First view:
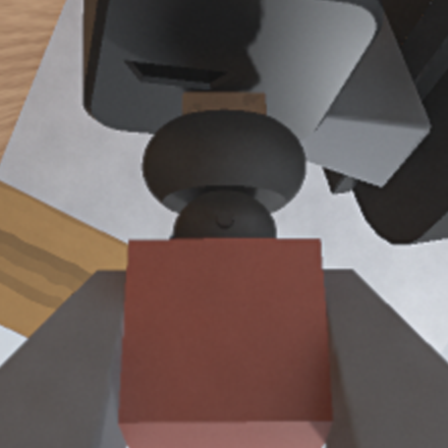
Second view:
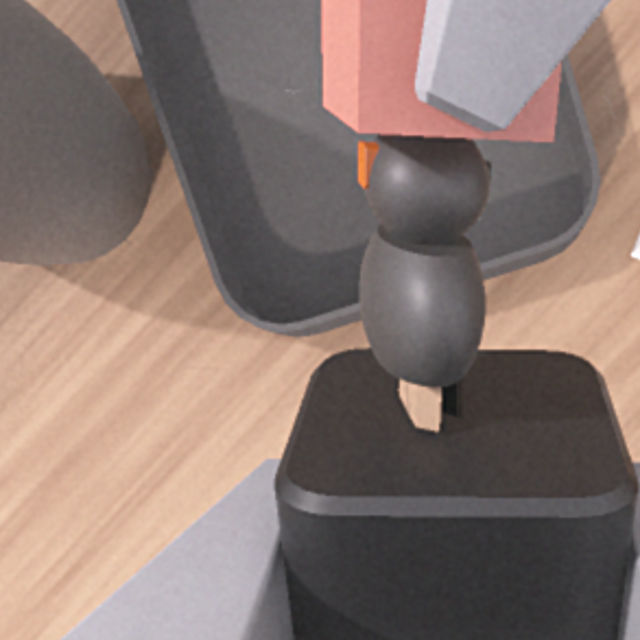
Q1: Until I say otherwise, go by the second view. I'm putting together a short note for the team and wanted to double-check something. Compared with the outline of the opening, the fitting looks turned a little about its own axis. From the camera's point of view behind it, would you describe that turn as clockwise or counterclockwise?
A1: Counterclockwise
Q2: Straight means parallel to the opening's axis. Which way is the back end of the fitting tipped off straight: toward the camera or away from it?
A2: The back end is tipped away from the camera.
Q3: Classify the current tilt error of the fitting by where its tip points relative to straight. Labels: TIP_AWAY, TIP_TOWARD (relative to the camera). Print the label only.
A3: TIP_TOWARD
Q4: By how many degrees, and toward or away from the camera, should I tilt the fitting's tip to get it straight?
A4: 4 degrees, away from the camera.
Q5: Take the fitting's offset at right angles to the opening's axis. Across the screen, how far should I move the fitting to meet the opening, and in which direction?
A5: 3 mm to the right
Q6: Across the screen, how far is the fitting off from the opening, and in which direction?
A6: 3 mm to the left
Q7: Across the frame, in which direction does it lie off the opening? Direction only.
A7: left
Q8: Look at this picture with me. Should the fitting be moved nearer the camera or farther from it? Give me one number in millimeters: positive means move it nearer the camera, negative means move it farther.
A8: -8 mm
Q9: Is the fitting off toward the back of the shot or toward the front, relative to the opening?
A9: Toward the front
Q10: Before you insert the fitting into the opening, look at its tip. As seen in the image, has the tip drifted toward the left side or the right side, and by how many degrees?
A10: The left side, 3 degrees
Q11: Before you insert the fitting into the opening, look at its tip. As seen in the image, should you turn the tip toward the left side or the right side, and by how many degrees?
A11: The right side, 3 degrees
